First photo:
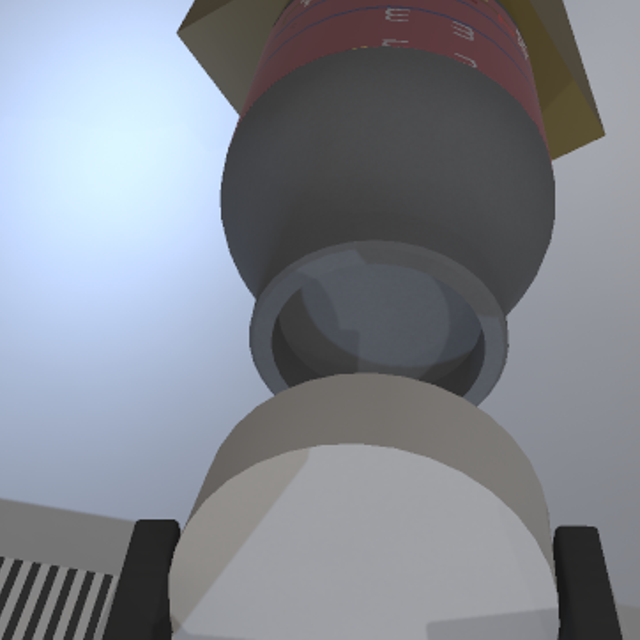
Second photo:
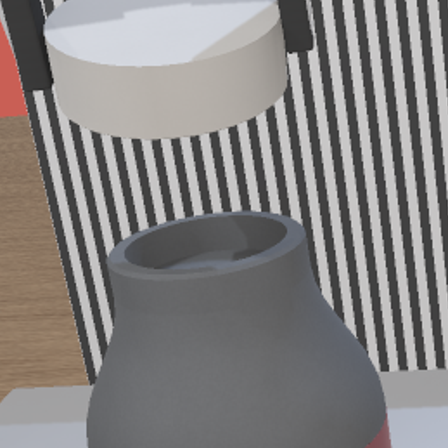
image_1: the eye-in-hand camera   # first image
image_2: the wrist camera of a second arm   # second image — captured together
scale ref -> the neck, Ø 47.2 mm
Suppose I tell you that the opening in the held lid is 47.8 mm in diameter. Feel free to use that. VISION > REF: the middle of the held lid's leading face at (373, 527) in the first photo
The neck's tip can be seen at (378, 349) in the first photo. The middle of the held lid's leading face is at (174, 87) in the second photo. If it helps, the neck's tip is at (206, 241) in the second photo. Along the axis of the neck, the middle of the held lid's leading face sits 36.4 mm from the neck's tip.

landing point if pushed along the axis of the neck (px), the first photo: (384, 352)
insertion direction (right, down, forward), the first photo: [0.02, -0.48, 0.88]
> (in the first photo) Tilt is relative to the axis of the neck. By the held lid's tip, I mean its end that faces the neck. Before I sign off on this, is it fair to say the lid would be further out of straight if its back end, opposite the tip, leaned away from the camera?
No
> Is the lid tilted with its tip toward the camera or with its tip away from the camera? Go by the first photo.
It's tilted 13° with its tip away from the camera.
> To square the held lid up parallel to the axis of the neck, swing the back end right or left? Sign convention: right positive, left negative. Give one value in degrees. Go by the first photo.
3
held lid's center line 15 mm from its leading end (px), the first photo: (362, 605)
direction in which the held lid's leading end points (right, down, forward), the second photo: [0.02, 0.79, 0.61]
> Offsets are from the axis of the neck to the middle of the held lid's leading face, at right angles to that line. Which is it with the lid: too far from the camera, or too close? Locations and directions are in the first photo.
Too far from the camera, 0.8 mm.
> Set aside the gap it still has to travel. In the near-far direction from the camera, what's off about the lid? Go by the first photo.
It's too far from the camera.
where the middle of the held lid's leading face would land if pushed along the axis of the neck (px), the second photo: (201, 240)
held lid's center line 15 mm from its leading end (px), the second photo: (164, 24)
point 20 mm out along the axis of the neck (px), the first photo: (372, 436)
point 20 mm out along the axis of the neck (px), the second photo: (191, 158)
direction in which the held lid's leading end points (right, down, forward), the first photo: [0.07, -0.27, 0.96]
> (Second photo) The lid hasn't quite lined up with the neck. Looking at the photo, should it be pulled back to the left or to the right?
It should be pulled back to the right.
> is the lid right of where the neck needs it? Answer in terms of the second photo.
no
